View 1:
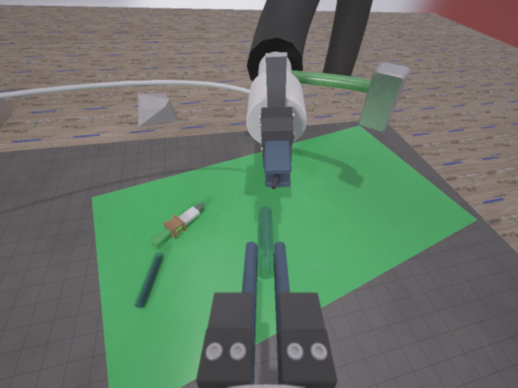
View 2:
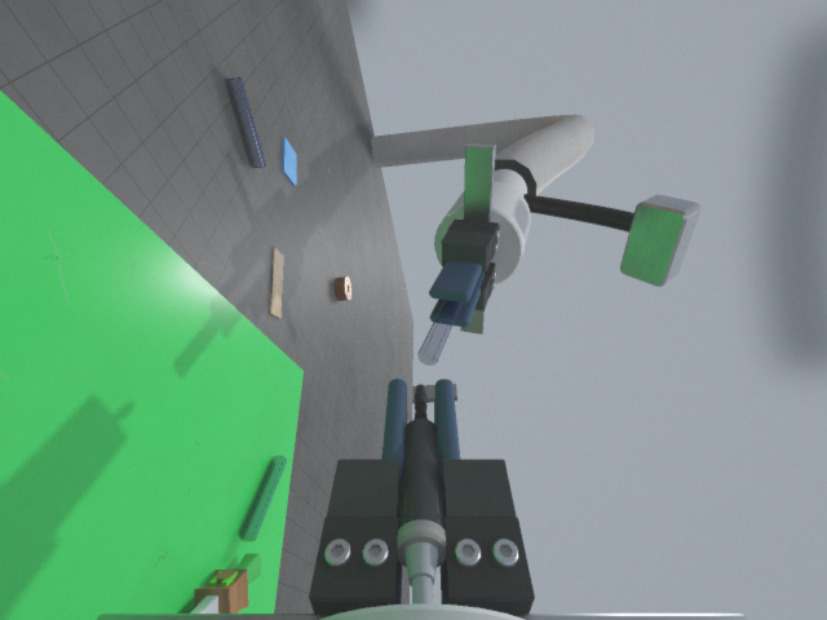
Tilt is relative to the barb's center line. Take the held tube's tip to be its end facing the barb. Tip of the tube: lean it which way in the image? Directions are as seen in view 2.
Right
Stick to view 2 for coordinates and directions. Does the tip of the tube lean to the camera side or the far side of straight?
It leans to the far side, by 14°.
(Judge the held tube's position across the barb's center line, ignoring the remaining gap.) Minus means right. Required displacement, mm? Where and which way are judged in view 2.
3 mm
